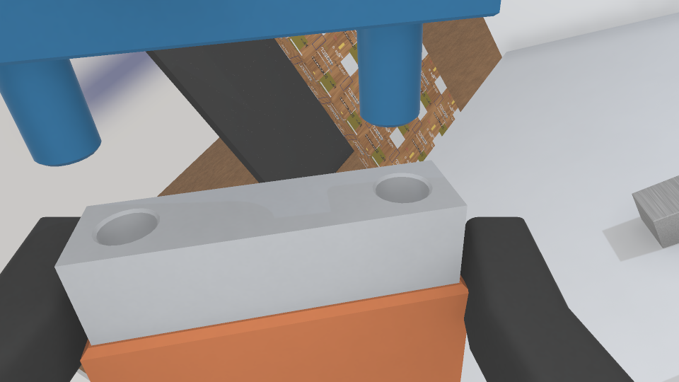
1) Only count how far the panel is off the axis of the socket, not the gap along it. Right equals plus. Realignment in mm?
3.2 mm
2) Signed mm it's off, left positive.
3.2 mm
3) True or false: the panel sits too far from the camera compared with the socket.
False
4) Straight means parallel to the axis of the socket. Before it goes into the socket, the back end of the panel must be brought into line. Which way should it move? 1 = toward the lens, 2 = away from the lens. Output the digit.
2
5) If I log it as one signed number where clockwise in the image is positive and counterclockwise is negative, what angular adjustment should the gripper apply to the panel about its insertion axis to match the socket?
-3°
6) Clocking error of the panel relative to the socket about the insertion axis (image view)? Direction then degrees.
CW 3 deg
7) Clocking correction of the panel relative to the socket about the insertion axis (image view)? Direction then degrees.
CCW 3 deg
